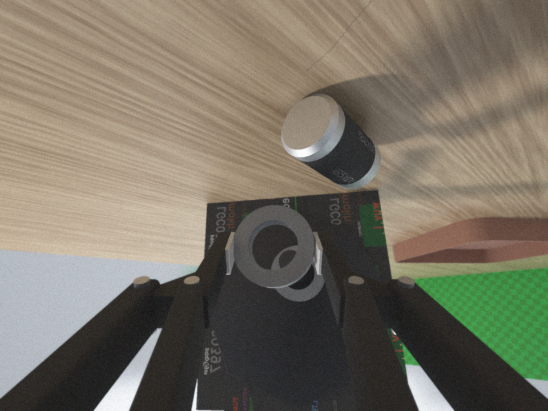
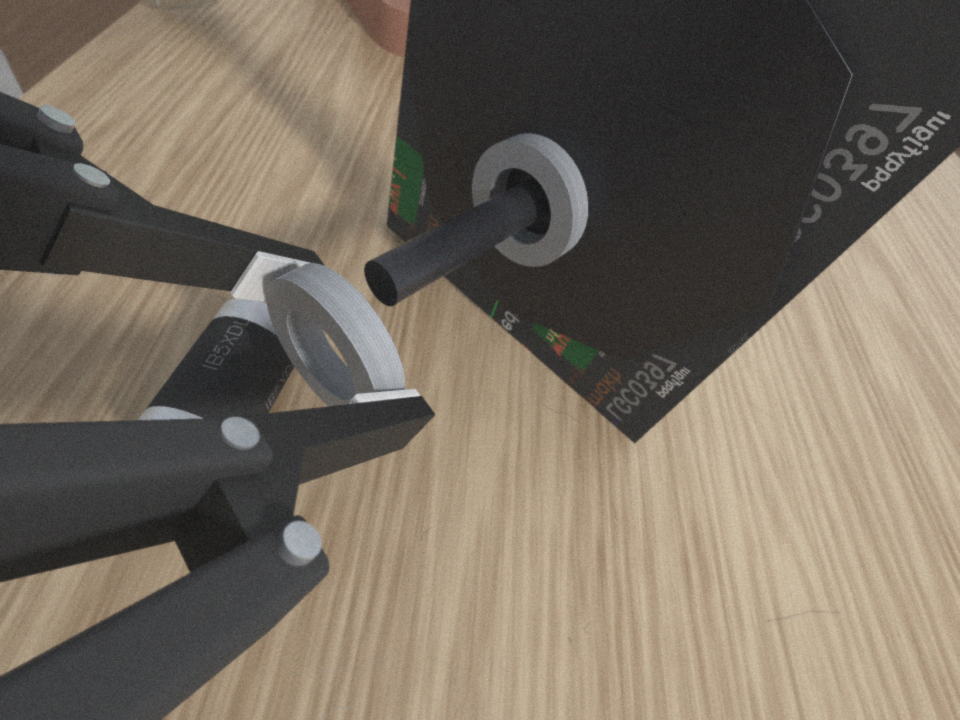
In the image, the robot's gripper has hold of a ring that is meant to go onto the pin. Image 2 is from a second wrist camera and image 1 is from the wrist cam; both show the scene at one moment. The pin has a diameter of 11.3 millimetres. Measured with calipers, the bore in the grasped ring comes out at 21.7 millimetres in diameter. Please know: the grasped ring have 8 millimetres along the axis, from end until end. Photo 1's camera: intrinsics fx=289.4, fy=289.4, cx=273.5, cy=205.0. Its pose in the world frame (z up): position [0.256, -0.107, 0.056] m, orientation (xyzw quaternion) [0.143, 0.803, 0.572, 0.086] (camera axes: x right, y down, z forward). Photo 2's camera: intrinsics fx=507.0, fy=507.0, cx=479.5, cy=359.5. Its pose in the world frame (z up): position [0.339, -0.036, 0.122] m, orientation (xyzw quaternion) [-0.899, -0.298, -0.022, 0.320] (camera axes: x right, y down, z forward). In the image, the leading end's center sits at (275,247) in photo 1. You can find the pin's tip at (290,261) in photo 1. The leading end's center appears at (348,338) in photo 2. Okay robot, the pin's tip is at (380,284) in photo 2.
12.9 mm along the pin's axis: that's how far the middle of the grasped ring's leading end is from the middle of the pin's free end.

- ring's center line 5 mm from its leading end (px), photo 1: (273,245)
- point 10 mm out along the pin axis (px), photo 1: (288,258)
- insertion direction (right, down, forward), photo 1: [0.15, 0.32, 0.93]
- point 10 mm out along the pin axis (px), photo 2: (344,303)
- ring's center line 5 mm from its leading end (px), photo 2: (329,350)
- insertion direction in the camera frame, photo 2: [0.66, -0.51, 0.55]
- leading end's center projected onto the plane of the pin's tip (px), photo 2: (394,311)
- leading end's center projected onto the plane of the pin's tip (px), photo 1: (279,252)
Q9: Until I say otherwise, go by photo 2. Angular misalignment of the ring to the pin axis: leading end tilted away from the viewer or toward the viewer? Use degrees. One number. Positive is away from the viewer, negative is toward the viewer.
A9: 0.4
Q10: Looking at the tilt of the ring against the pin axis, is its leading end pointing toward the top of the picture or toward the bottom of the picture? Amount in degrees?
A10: up, 0.8°
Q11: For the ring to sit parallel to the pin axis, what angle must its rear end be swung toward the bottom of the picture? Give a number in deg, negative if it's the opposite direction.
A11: -0.8
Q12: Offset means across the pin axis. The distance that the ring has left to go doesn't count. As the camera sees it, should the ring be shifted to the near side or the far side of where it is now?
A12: the near side
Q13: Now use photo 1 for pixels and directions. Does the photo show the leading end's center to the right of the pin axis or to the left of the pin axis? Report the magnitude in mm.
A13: left, 5.3 mm
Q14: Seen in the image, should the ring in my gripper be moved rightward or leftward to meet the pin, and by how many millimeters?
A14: Rightward, 5.3 mm
